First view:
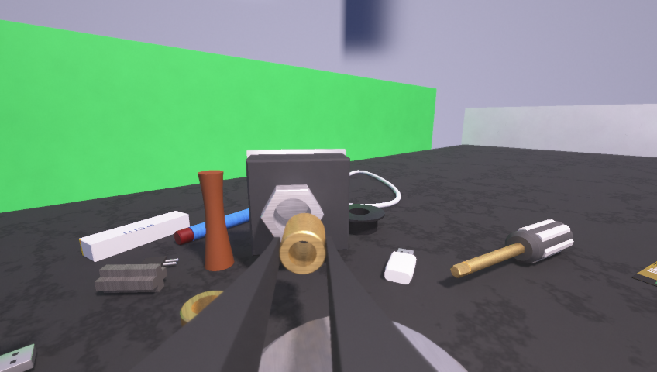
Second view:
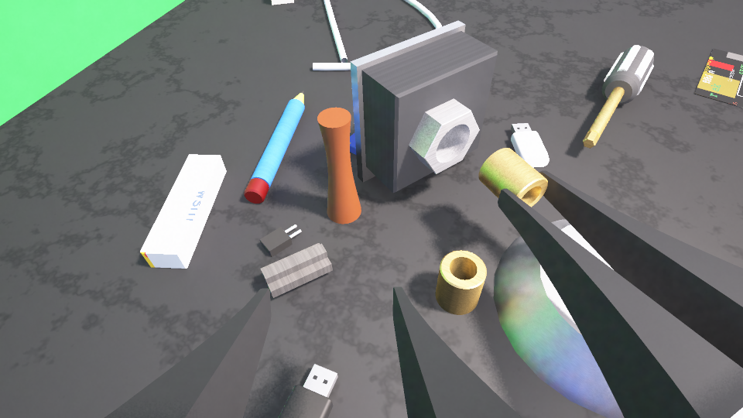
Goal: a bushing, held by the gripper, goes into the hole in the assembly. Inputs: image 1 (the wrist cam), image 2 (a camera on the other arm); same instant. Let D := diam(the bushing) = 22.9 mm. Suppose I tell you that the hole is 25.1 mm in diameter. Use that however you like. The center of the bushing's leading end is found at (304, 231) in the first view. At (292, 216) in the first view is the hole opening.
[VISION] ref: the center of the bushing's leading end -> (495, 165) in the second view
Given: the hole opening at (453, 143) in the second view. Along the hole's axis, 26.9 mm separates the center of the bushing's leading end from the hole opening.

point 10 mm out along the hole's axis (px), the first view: (293, 222)
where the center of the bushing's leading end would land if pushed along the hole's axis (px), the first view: (302, 215)
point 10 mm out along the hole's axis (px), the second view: (465, 153)
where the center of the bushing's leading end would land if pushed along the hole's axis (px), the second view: (461, 139)
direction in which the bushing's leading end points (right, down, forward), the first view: [-0.04, -0.24, 0.97]
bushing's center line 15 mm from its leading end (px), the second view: (515, 182)
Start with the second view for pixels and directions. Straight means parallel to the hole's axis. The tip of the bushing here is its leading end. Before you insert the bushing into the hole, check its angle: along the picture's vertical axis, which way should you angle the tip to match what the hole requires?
Down
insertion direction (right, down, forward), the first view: [-0.15, -0.23, 0.96]
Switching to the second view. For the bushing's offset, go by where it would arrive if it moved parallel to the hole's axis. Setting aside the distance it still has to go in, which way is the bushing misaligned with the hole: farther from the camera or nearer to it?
Farther
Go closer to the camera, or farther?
Closer.
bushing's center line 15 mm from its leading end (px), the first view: (303, 243)
